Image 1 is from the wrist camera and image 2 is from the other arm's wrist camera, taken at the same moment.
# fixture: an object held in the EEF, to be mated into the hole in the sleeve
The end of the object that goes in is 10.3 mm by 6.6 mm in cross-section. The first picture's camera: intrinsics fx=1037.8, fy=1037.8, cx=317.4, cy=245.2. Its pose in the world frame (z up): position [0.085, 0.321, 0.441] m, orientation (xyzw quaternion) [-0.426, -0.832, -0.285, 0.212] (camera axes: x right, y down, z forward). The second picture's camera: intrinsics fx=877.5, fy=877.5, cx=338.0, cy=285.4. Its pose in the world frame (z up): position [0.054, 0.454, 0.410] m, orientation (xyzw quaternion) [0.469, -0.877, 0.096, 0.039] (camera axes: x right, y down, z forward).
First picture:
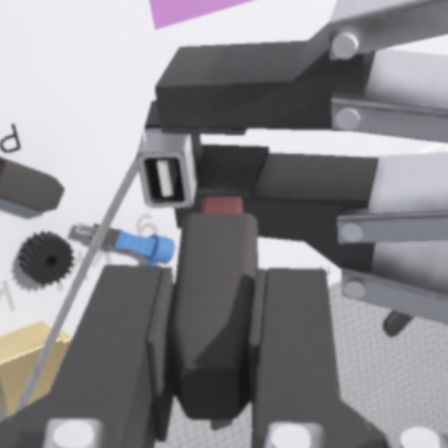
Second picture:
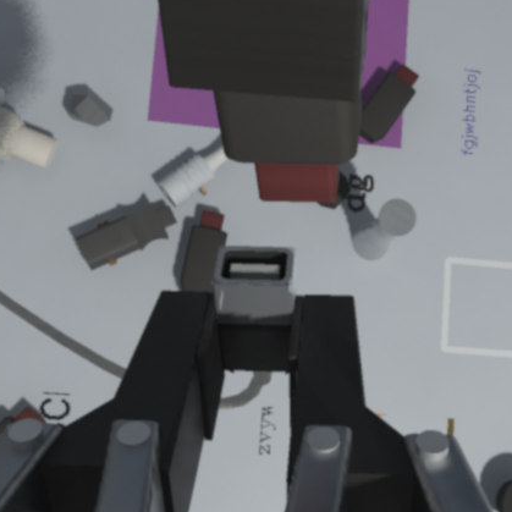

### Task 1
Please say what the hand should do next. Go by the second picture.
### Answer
Tilt the object's rear end 4° right, pivoting on its tip. Roll it 4° counterclockwise, as seen from its rear end. Shift the object 7.4 mm left and 16.0 mm farther from the camera. Then push it straight in.

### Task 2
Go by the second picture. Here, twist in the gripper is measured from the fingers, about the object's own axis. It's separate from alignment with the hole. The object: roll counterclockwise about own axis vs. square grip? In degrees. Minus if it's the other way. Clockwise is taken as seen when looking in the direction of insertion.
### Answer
0

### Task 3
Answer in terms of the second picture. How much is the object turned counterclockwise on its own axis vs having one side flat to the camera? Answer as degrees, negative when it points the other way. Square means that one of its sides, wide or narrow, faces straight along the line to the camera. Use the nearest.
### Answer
-11
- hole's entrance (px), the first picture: (164, 180)
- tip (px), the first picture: (223, 219)
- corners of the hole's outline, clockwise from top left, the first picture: (142, 157), (179, 156), (186, 202), (150, 204)
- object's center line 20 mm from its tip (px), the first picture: (218, 297)
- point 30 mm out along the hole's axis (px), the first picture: (143, 270)
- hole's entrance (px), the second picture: (254, 265)
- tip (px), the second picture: (299, 187)
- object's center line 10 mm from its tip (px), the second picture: (293, 125)
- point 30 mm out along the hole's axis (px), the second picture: (243, 114)
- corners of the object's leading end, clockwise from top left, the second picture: (266, 171), (340, 172), (335, 204), (258, 202)
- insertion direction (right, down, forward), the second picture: [-0.01, 0.72, 0.70]
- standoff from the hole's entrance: 28.5 mm
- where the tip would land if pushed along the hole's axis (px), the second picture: (303, 331)
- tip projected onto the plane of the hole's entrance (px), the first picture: (235, 137)

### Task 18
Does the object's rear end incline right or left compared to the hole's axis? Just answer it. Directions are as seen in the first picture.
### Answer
right

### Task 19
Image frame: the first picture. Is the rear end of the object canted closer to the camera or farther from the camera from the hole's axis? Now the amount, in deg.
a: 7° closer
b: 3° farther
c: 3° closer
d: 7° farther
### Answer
b
